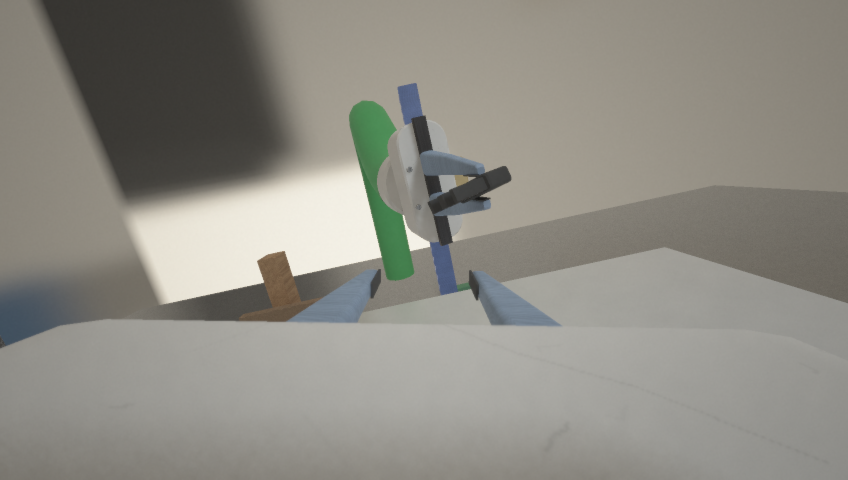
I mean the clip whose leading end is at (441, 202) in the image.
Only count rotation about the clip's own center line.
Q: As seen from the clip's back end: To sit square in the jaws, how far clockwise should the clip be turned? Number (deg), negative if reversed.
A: -17
